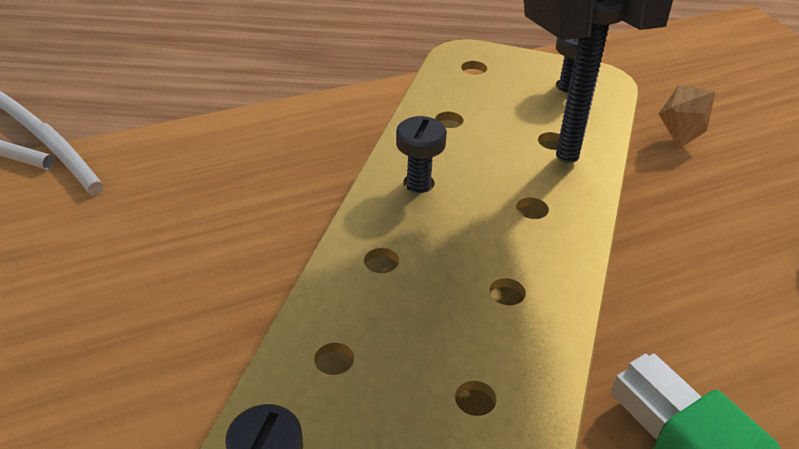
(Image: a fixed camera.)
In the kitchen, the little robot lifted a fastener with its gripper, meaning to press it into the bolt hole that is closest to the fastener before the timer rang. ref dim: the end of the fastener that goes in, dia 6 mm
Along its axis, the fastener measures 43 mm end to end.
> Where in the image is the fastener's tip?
[567, 156]

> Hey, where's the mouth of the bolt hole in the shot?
[552, 140]

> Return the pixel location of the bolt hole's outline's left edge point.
[537, 138]

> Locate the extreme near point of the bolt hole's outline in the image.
[550, 149]

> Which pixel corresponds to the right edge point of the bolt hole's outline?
[567, 143]

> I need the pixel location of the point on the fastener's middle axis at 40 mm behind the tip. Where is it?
[599, 6]

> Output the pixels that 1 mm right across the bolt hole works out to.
4.0

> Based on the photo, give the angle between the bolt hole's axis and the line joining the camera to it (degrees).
54°

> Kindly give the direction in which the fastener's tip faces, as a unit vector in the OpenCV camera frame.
[-0.03, 0.73, 0.68]

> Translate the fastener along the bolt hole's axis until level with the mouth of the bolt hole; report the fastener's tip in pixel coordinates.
[566, 161]

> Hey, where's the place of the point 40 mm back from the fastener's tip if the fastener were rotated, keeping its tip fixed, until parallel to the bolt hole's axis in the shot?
[599, 6]

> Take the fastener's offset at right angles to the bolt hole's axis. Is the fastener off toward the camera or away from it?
toward

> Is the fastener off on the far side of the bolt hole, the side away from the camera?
No

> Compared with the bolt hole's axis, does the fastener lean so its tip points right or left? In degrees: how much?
0°
